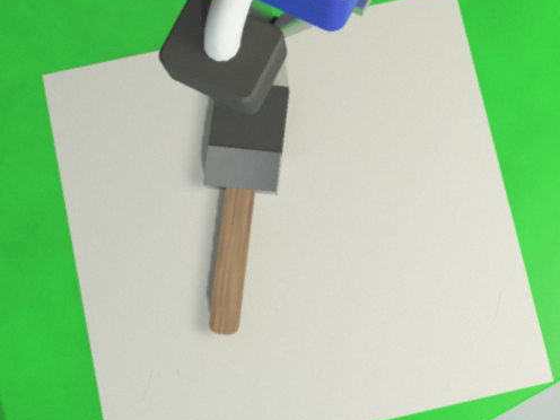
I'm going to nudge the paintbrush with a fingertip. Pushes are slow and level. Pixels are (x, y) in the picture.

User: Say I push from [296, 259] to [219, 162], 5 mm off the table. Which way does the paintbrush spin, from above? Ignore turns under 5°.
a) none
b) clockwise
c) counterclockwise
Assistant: b
